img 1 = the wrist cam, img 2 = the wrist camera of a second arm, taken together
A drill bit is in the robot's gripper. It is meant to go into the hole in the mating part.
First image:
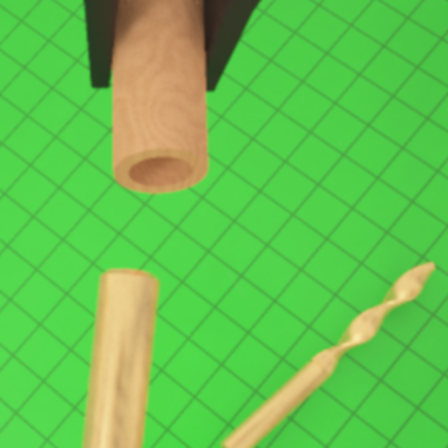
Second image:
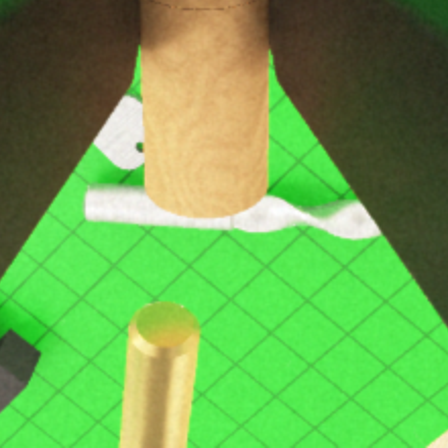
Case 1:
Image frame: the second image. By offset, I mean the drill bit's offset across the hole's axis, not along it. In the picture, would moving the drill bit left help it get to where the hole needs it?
No

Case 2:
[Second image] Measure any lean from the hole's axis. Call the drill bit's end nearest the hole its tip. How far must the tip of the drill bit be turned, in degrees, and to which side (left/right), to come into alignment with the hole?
6 degrees, left

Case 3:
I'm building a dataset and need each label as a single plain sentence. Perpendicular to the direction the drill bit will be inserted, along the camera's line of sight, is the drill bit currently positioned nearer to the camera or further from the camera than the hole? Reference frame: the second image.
It is positioned nearer to the camera.

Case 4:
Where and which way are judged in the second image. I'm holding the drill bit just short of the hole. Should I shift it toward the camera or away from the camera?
I should shift it away from the camera.

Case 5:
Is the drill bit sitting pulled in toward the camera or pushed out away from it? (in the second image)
Pulled in toward the camera, 3.9 mm.

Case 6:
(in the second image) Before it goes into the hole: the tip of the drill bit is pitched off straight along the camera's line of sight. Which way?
Toward the lens

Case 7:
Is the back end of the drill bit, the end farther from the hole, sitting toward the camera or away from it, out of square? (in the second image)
Away from it
